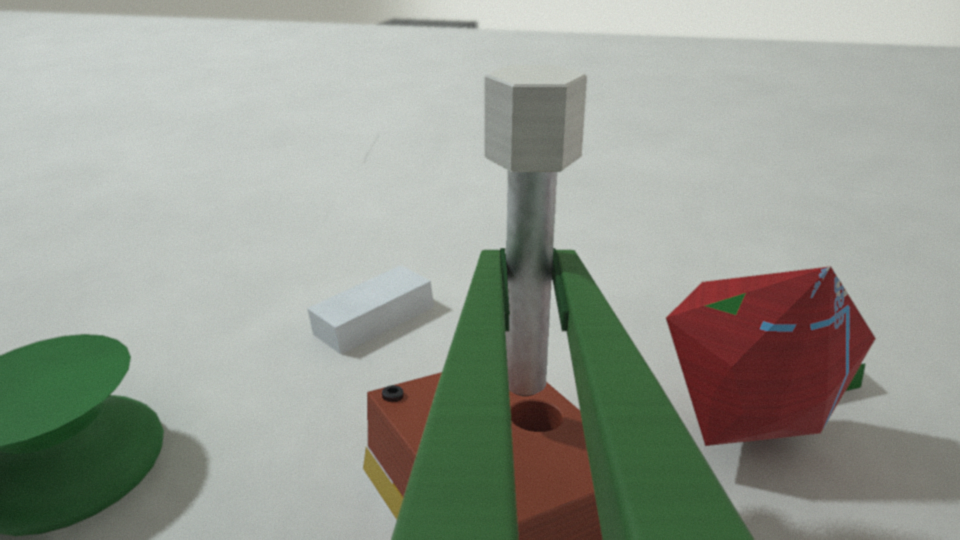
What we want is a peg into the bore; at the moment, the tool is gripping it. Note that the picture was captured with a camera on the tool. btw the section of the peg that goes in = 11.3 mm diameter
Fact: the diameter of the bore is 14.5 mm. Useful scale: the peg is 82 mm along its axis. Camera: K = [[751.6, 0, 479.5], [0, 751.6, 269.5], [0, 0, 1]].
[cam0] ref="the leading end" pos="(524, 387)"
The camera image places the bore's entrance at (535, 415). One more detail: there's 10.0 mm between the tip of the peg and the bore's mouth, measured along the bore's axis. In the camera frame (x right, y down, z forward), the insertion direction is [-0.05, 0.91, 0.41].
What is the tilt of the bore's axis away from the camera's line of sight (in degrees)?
55
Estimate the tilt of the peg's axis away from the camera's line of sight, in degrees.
54
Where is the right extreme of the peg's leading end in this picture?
(538, 388)
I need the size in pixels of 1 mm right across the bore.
3.7
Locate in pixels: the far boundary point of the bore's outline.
(537, 400)
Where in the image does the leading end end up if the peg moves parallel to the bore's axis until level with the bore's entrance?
(521, 419)
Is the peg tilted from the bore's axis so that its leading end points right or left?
right
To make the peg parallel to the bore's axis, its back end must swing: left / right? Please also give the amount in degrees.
2° right
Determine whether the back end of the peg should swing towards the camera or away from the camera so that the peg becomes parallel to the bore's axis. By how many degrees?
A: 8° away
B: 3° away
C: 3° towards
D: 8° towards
B
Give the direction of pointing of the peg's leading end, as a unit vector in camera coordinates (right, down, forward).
[0.00, 0.89, 0.45]
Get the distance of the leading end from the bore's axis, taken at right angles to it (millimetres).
4.5
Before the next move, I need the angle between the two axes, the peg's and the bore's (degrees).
4
